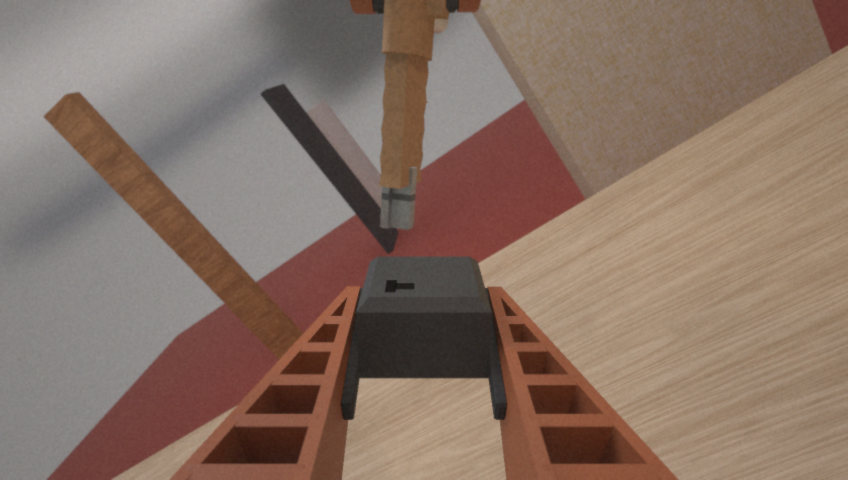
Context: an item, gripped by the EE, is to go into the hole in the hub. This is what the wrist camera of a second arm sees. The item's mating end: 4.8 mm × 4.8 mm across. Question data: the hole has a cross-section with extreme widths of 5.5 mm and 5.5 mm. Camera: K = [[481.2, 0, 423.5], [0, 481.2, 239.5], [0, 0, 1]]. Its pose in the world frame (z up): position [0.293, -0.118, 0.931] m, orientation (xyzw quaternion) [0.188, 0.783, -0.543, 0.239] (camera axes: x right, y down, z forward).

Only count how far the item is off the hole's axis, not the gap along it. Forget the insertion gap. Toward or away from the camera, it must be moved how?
Away from the camera
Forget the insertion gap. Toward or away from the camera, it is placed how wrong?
Too much toward the camera
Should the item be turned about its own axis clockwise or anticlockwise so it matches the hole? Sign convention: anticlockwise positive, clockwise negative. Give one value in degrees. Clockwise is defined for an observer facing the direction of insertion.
20
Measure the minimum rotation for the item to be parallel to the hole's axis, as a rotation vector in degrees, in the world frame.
[-3, 4, -2]
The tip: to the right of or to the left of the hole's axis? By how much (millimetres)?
Left, 0.1 mm
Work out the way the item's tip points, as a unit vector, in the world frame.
[0.63, 0.07, -0.77]
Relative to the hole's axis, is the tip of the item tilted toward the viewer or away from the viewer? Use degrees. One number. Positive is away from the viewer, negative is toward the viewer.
-4
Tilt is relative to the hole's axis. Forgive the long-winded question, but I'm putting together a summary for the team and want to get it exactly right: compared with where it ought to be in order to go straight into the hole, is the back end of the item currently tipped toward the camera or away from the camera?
Away
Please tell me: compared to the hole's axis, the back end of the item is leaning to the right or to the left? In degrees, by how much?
Right, 4 deg
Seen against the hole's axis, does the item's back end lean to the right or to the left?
Right
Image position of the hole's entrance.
[400, 286]
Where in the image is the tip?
[398, 226]
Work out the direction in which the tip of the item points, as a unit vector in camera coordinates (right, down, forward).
[-0.07, 0.96, 0.27]
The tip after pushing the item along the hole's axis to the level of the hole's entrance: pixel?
[399, 291]
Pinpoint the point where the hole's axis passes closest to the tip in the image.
[398, 222]
